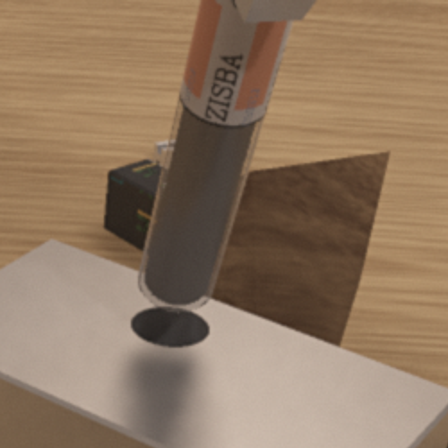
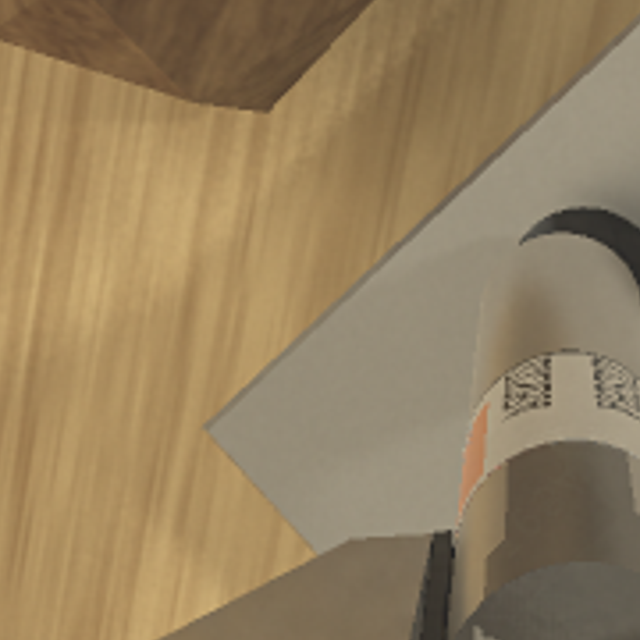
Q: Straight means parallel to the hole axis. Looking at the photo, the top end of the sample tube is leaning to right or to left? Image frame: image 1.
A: right
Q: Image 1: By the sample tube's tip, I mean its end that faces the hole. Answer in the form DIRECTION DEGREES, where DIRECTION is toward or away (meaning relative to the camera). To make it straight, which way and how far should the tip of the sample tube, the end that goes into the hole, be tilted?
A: toward 15
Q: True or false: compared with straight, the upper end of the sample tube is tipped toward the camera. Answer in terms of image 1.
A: True
